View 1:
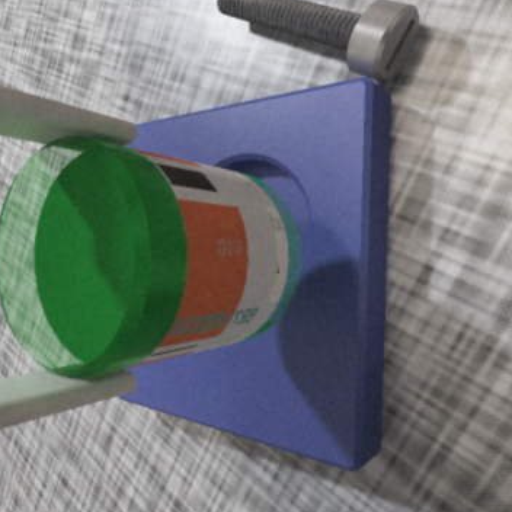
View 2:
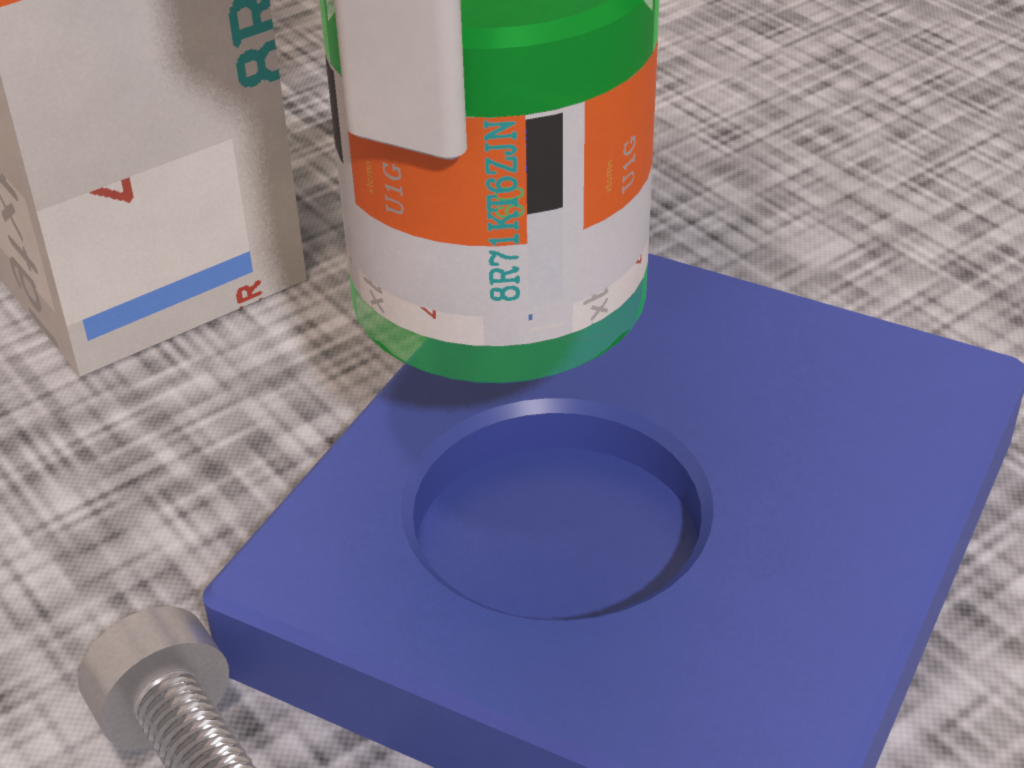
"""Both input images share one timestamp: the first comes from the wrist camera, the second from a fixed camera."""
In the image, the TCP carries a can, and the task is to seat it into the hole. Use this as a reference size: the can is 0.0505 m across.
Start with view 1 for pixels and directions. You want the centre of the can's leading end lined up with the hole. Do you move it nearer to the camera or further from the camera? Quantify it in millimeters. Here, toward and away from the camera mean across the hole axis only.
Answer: further, 16 mm
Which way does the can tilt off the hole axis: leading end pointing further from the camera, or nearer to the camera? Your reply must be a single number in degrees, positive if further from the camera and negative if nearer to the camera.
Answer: 0
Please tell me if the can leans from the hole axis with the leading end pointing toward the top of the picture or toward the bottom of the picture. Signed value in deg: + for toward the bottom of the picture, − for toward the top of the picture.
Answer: 0
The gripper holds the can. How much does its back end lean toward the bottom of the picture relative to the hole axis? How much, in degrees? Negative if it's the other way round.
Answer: 0
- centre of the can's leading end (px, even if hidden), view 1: (224, 257)
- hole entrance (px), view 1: (240, 229)
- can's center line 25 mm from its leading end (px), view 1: (171, 257)
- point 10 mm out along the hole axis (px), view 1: (225, 227)
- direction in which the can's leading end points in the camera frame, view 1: [0.68, 0.00, 0.73]
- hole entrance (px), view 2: (556, 501)
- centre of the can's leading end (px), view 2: (499, 295)
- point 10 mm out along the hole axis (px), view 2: (556, 460)
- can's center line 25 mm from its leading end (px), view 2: (495, 173)
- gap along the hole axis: 34 mm
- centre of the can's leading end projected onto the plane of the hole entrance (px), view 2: (503, 439)
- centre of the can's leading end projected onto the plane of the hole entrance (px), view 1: (279, 257)
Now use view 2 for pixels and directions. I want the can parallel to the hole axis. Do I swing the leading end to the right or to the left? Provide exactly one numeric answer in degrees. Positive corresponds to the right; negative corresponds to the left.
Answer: 0
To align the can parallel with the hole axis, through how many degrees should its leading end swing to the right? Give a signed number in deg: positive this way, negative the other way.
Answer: 0
